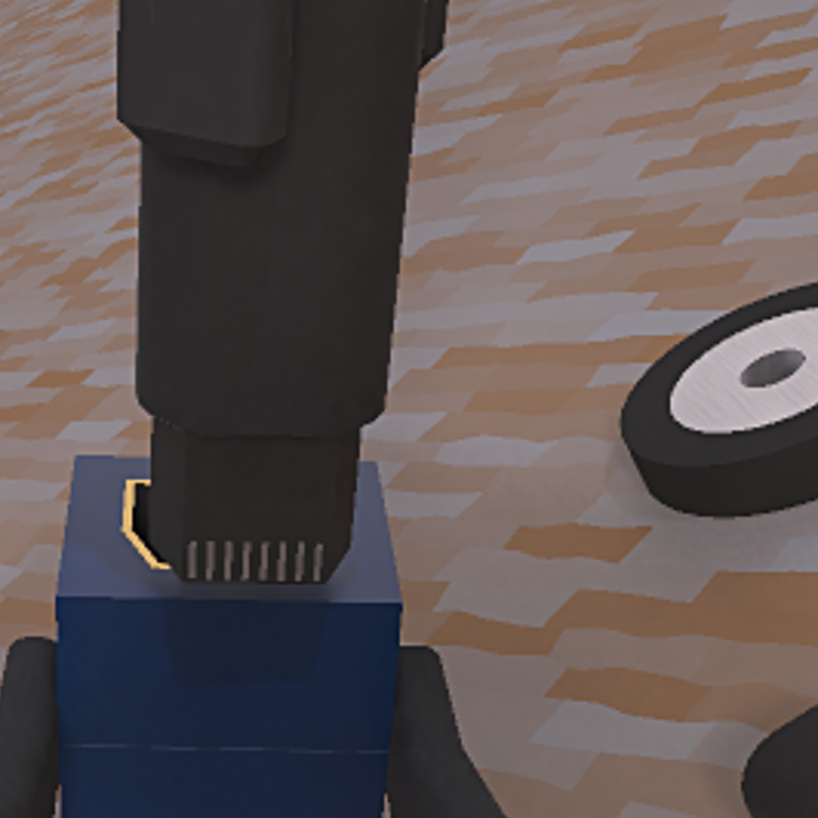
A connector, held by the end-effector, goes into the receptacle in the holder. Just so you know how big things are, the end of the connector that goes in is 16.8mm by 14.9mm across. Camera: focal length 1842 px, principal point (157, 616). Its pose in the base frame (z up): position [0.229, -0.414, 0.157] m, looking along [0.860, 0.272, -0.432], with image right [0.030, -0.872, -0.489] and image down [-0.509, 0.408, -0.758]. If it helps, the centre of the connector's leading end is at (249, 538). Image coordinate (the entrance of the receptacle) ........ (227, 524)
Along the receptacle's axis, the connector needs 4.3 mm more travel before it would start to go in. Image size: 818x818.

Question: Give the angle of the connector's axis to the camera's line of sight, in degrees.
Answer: 60

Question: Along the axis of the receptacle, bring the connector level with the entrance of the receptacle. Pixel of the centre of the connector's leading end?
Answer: (247, 583)

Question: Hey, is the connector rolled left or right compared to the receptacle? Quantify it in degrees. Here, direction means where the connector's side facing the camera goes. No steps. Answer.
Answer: 1 degree right

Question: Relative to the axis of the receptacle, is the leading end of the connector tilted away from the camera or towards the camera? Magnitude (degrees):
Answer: 2 degrees away

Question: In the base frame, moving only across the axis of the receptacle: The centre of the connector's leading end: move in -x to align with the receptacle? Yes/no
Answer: no

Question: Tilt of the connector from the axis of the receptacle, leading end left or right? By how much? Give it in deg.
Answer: 1 degree left

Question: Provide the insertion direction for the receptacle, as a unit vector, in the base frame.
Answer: [0.00, 0.50, -0.87]

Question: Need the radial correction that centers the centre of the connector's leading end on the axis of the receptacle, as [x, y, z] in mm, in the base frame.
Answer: [10.8, 1.5, 0.8]

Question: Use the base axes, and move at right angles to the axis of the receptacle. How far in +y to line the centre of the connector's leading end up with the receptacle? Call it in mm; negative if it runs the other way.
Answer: 1

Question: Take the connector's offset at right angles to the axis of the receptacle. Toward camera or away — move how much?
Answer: 11 mm away from the camera.

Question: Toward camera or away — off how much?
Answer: 11 mm toward the camera.

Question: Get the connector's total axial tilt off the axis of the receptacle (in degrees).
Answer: 2

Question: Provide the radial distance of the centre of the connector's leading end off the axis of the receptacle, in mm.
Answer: 11
